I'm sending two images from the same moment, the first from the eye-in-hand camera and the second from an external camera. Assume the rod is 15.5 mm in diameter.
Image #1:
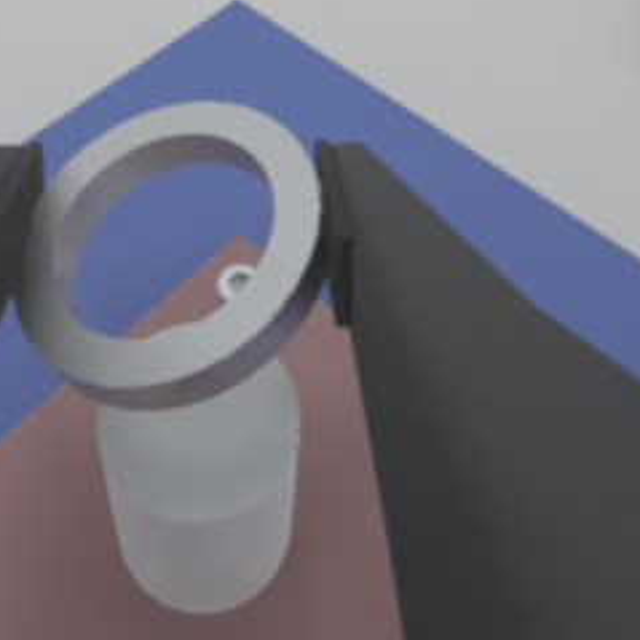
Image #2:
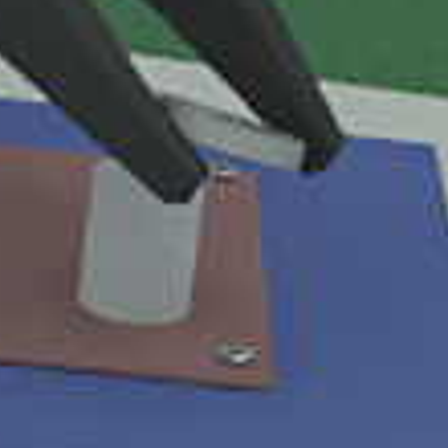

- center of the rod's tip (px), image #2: [149, 174]
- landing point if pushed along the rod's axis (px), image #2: [204, 193]

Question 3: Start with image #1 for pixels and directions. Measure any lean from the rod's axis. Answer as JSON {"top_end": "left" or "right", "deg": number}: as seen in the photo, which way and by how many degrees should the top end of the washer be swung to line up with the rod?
{"top_end": "right", "deg": 18}
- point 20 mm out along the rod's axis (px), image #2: [167, 36]
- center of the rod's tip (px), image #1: [198, 414]
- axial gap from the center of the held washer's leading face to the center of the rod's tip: 0.73 cm
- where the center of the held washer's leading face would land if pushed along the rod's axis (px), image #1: [183, 307]

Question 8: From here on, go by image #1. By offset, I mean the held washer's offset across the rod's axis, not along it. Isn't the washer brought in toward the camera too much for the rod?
No
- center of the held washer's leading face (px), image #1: [179, 256]
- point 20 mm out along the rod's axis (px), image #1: [188, 265]
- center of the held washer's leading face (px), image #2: [211, 143]

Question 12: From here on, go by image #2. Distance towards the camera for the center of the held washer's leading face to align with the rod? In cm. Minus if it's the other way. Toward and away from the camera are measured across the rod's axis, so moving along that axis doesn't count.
-0.51
